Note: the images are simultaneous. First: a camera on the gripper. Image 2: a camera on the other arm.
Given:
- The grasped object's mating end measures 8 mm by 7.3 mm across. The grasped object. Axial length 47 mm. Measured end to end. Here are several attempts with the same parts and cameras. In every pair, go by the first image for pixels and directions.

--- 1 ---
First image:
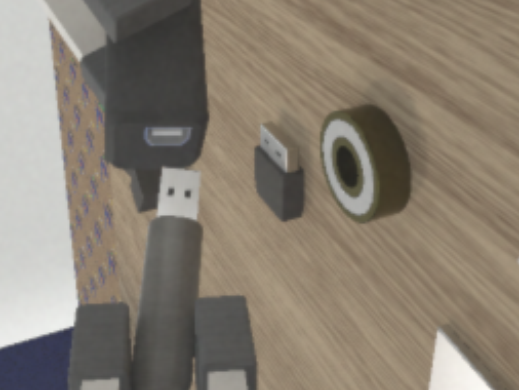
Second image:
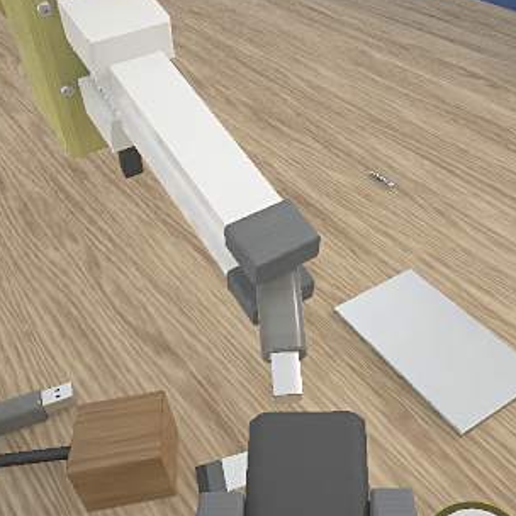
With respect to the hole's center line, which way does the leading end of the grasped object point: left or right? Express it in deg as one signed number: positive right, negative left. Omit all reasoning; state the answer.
7

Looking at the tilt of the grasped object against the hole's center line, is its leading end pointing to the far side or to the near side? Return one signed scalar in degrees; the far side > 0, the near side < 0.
7

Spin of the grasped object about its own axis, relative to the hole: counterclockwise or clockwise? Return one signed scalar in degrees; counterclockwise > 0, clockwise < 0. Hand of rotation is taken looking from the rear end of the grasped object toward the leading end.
0

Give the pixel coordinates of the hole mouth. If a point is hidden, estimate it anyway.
(167, 136)

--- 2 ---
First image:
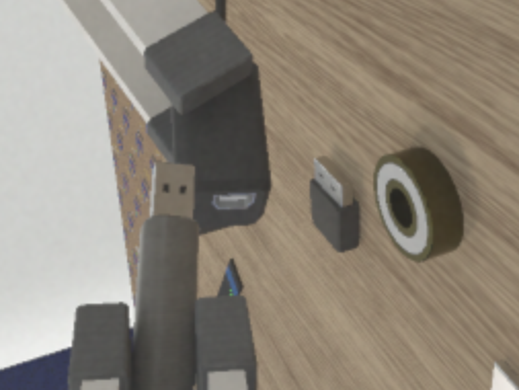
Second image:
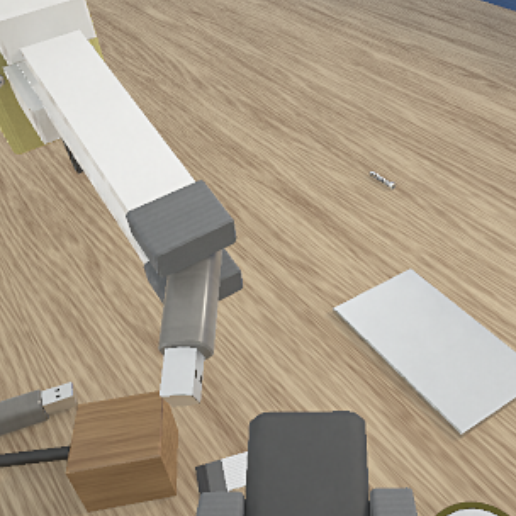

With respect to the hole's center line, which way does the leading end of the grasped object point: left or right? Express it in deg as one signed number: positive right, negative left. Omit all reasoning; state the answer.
5

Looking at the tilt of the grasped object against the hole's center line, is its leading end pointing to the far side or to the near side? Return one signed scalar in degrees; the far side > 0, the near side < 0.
0

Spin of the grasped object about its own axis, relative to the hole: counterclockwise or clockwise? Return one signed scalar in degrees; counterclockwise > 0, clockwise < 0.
-11

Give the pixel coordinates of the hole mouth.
(233, 201)

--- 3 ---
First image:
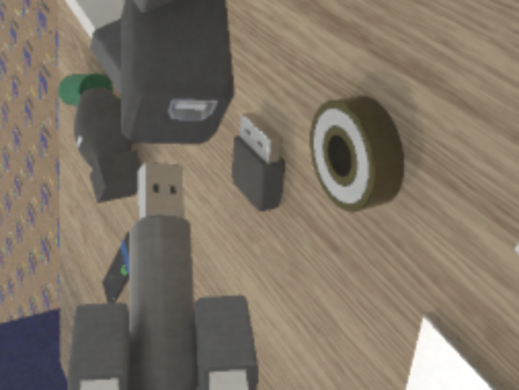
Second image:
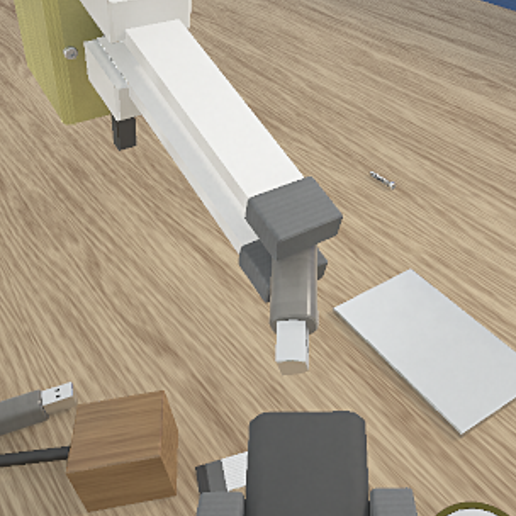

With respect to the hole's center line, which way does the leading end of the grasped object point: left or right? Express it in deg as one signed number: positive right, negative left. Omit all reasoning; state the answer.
0

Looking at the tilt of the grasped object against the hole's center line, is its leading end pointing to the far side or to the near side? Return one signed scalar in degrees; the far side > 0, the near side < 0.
0

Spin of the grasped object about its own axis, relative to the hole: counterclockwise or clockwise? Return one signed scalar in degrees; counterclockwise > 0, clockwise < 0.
-10

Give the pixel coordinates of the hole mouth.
(191, 110)

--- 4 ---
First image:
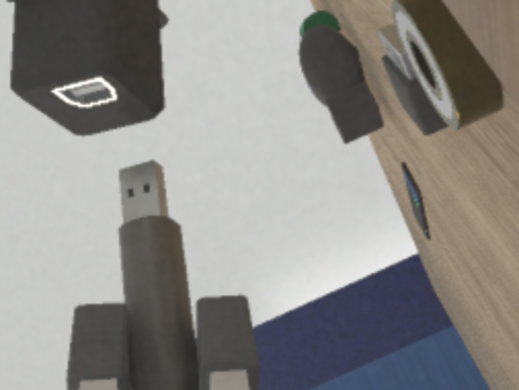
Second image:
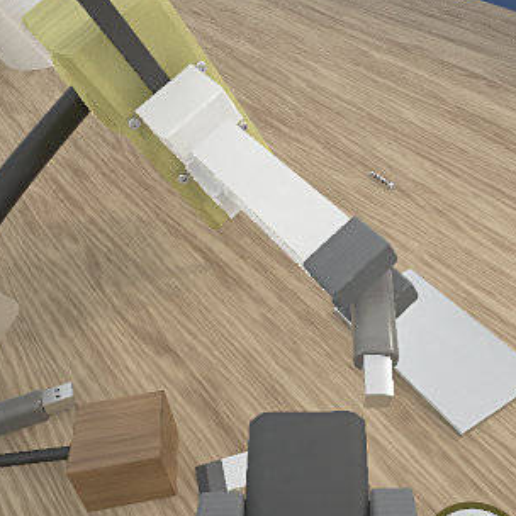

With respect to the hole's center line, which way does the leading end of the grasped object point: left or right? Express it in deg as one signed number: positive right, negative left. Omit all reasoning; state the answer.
-3

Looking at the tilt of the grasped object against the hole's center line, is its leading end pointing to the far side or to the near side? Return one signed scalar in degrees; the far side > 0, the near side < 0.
1

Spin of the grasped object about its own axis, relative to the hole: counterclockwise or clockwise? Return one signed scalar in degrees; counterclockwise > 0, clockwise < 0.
0

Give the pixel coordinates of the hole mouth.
(88, 93)
